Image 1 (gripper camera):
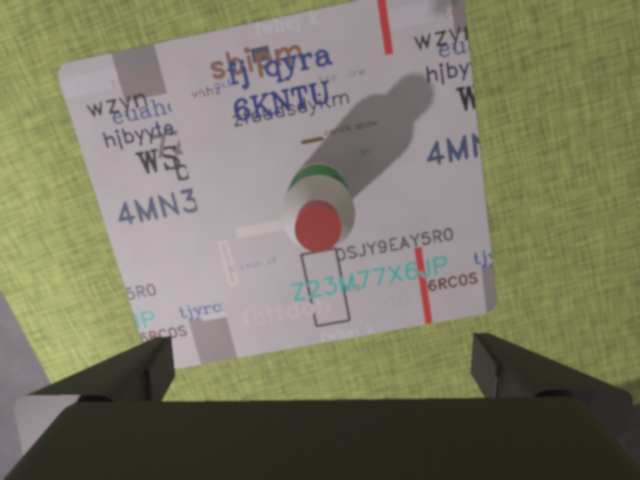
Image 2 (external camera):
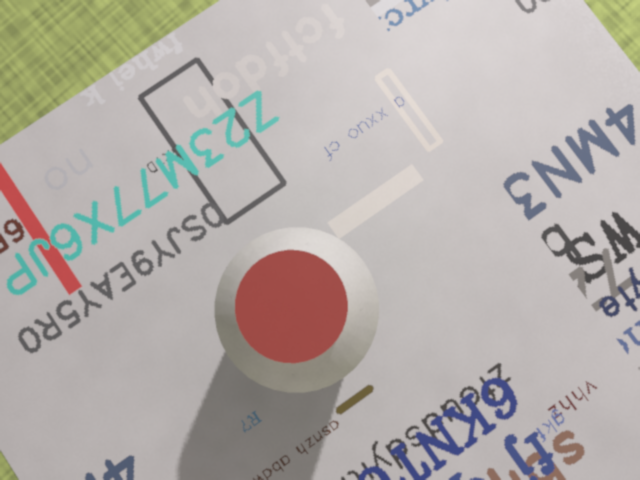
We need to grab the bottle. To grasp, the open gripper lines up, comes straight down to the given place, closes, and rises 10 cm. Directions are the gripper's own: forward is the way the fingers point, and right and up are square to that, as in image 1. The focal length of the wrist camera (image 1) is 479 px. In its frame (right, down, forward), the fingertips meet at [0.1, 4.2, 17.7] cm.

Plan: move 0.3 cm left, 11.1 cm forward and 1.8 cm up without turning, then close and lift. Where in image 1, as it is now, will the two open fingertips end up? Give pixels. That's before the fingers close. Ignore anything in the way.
[222, 234] and [410, 232]

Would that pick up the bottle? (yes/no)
no

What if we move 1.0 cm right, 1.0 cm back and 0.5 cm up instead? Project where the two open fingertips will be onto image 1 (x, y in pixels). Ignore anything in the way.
[193, 355] and [511, 351]

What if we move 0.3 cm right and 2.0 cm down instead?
[186, 402] and [476, 399]

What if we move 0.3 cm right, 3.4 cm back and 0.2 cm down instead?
[151, 417] and [516, 413]

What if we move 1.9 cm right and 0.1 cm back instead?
[225, 356] and [524, 353]
